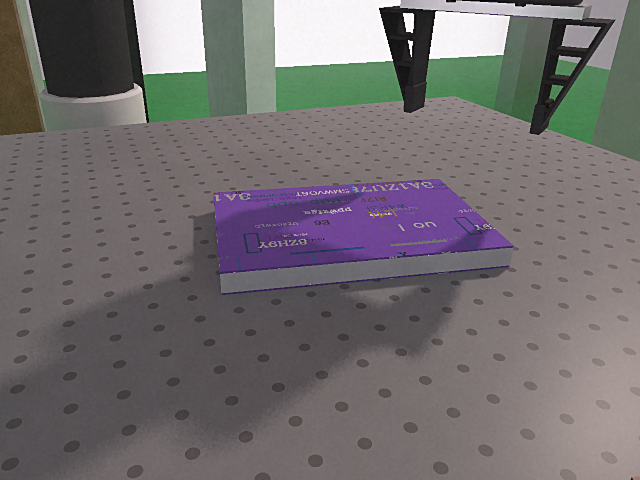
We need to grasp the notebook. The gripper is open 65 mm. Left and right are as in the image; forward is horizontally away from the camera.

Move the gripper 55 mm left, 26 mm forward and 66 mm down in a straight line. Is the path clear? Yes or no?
No
